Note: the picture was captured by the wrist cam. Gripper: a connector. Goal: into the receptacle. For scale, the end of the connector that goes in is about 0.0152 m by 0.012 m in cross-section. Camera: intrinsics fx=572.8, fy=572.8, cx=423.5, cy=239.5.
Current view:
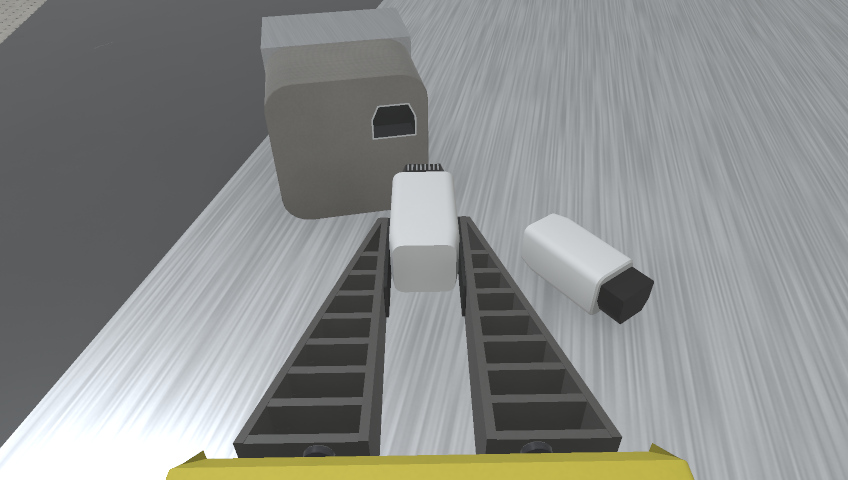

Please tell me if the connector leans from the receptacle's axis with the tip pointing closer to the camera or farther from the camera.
farther
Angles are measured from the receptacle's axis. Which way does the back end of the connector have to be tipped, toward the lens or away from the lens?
Away from the lens
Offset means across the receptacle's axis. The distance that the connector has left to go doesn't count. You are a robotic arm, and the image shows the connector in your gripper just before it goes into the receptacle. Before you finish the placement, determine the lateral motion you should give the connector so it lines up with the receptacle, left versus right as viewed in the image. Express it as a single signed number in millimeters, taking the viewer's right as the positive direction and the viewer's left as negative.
-2.8 mm
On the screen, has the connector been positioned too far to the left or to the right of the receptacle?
It has been positioned too far to the right.
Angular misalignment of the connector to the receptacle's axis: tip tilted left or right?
right
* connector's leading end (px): (423, 180)
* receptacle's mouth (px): (394, 121)
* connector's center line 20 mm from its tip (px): (423, 216)
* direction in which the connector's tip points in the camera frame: [-0.01, -0.61, 0.80]
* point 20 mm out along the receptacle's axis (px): (403, 148)
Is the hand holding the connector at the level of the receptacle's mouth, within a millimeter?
no
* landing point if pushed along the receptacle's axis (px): (400, 118)
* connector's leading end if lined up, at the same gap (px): (415, 183)
